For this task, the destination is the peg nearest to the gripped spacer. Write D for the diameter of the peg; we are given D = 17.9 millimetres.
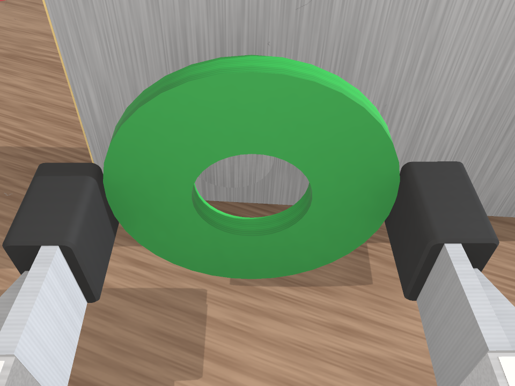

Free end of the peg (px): (228, 156)
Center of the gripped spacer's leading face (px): (252, 180)
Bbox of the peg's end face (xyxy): [183, 119, 274, 187]
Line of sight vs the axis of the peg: 42°
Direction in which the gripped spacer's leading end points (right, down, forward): [-0.01, -0.73, 0.69]
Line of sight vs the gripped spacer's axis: 45°
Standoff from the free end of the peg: 7 mm
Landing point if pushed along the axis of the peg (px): (253, 155)

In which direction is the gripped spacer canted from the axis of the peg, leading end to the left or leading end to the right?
Left

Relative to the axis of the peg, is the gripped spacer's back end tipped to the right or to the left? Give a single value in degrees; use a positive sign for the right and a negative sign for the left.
3

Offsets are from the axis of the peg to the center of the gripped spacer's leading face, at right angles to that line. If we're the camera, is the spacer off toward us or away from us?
toward us

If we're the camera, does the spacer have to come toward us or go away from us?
away from us
